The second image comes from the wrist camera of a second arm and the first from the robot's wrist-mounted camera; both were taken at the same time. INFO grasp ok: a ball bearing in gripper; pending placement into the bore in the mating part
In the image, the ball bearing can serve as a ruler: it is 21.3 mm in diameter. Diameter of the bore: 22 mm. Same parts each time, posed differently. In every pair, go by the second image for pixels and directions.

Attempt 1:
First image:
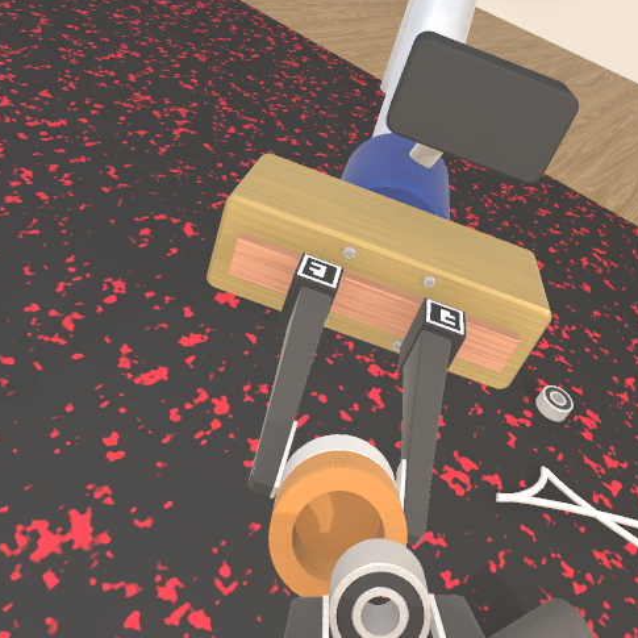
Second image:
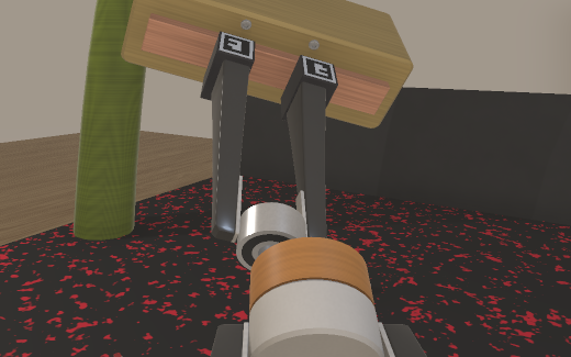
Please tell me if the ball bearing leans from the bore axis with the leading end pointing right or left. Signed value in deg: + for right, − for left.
-2.3

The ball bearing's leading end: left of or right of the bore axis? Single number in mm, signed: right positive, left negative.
-10.6
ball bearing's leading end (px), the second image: (271, 253)
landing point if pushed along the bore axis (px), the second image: (271, 282)

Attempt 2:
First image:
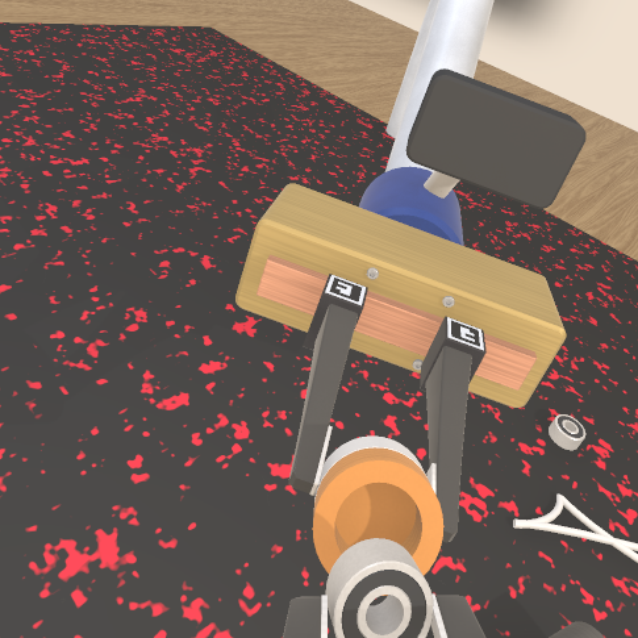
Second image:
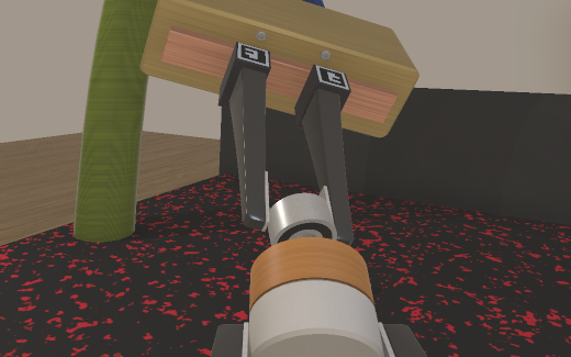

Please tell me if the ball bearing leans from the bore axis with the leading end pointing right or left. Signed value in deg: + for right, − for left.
9.3

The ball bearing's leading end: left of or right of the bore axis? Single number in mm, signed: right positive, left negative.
-0.4
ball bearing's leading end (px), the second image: (304, 241)
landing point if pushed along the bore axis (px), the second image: (308, 289)

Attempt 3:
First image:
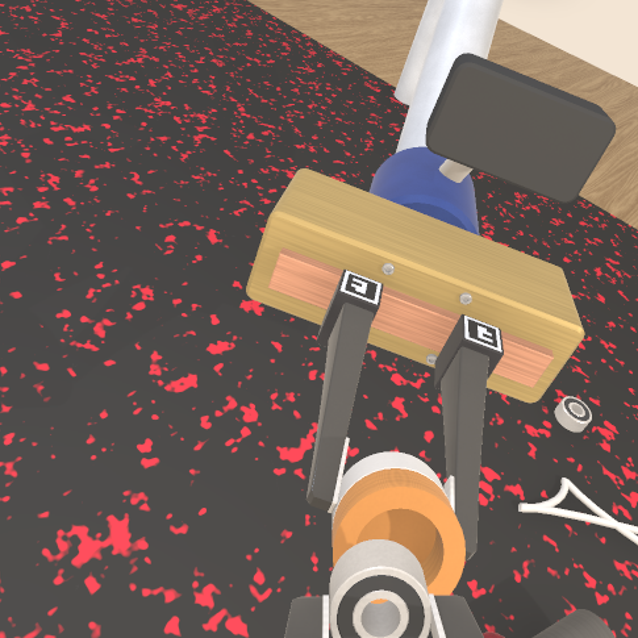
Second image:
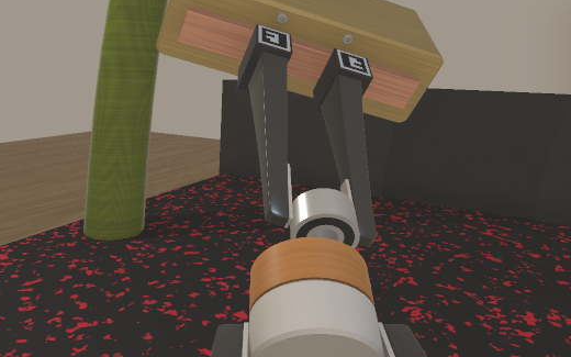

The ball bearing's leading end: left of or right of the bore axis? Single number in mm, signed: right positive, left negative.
5.9
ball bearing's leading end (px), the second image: (325, 238)
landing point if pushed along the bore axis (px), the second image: (330, 279)

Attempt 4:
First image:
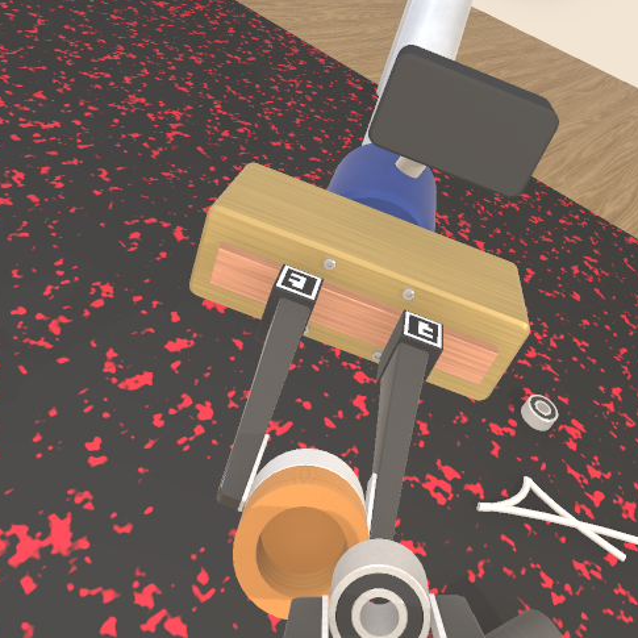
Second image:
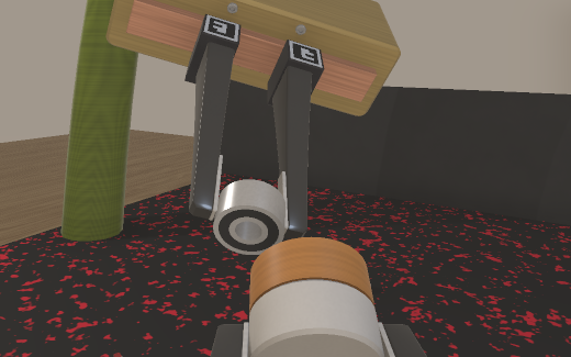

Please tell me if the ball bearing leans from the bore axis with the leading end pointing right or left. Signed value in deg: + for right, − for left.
-4.5

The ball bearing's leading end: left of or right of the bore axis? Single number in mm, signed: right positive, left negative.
-17.1
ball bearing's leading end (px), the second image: (248, 231)
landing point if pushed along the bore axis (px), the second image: (247, 265)

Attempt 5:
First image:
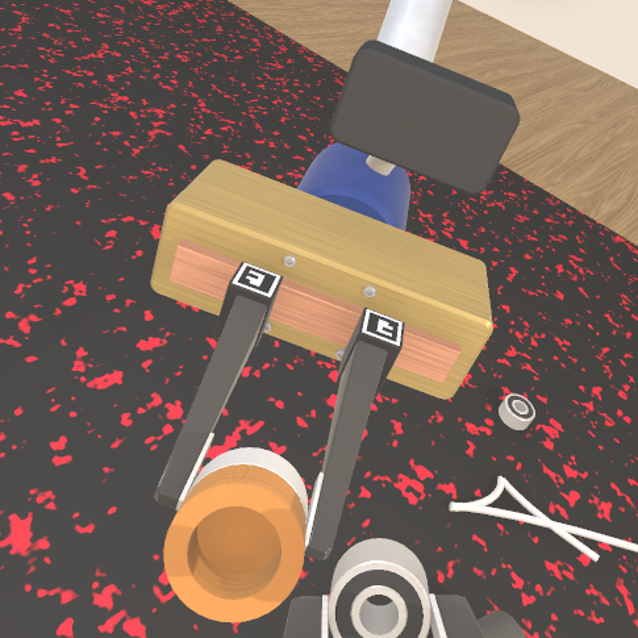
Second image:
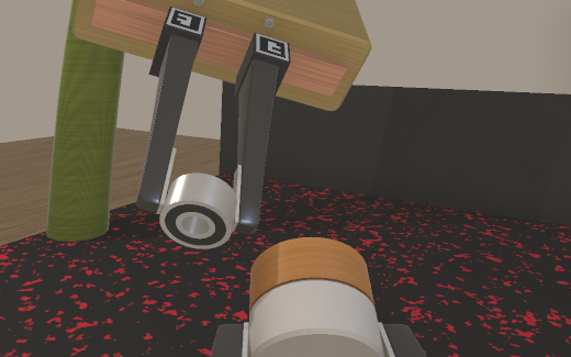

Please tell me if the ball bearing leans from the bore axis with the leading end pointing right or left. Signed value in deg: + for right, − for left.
-6.4

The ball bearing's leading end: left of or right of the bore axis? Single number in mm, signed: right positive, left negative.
-32.7
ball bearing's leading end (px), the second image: (195, 225)
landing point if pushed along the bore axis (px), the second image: (191, 255)

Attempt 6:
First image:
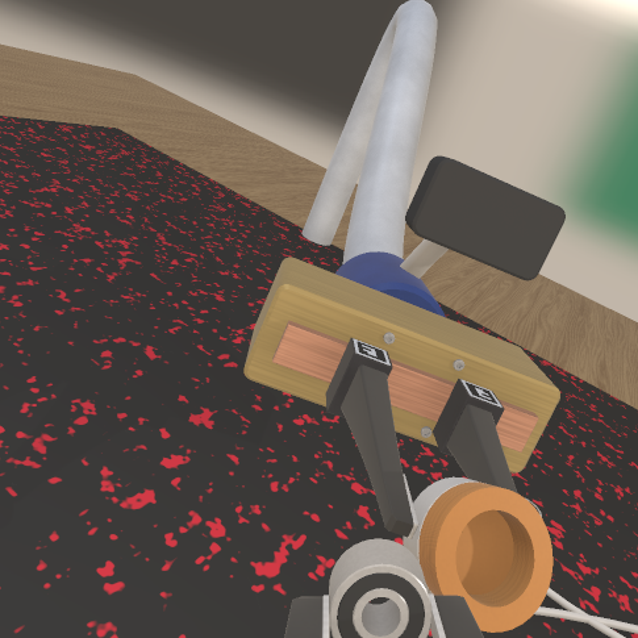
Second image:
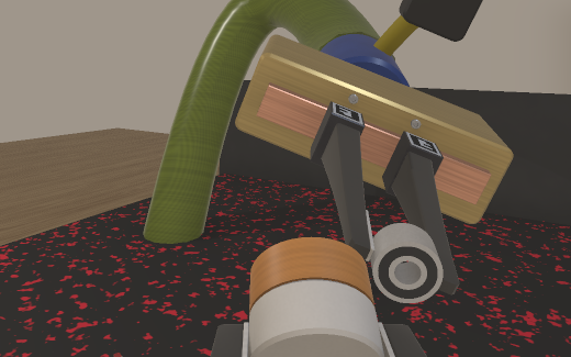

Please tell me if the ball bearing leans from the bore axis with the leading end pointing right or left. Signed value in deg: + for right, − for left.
-2.3

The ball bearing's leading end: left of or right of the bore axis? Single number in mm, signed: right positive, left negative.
28.7
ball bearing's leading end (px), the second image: (407, 272)
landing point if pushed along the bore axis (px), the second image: (415, 301)
